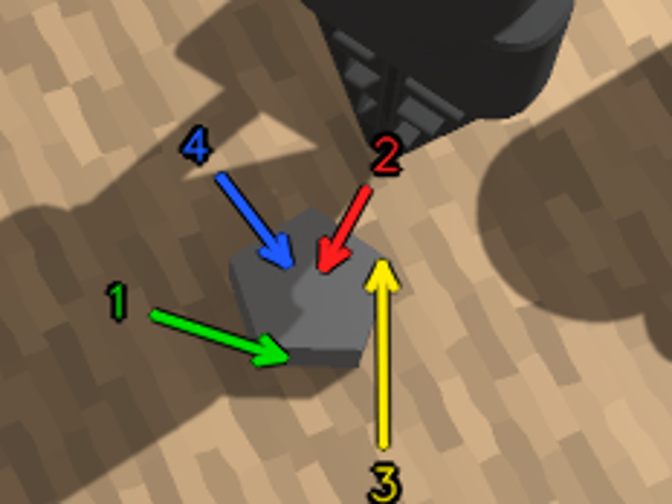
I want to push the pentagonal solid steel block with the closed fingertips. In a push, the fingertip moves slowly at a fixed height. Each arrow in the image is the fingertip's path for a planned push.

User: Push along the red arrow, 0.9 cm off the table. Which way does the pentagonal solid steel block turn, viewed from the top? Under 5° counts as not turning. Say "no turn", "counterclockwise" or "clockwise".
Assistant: no turn
